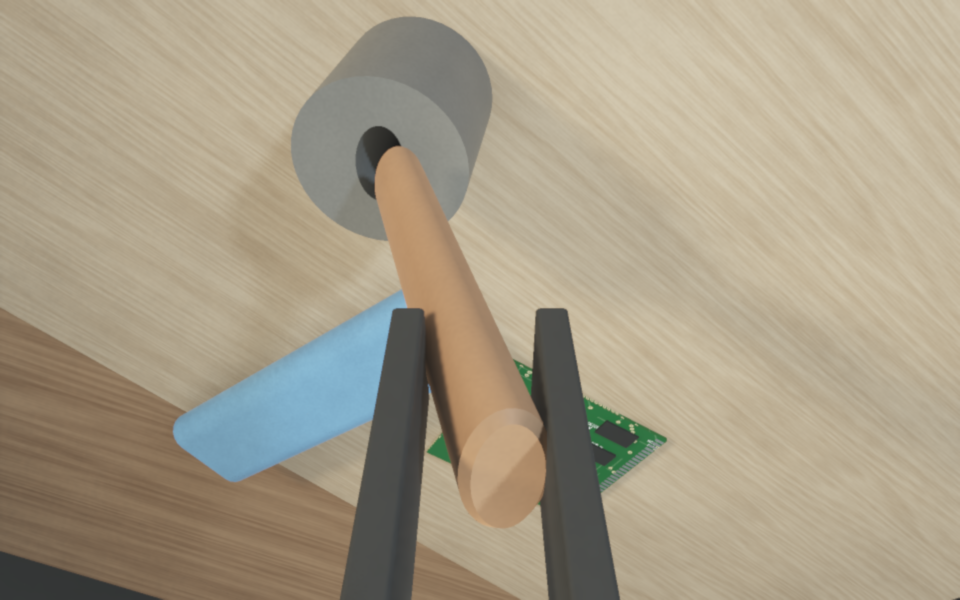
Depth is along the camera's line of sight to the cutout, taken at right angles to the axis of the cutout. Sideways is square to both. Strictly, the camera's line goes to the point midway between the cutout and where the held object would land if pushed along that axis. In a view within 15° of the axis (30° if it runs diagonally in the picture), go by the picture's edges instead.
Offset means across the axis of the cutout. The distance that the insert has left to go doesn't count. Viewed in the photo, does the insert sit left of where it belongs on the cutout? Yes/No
No
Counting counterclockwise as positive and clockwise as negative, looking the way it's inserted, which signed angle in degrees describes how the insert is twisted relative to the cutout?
7°
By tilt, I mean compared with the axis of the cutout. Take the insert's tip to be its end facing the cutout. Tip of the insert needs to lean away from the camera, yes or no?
No
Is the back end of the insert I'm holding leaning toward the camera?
Yes.
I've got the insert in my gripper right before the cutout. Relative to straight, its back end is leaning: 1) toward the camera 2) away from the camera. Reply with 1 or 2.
1
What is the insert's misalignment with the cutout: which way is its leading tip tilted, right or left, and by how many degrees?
Left, 16 degrees
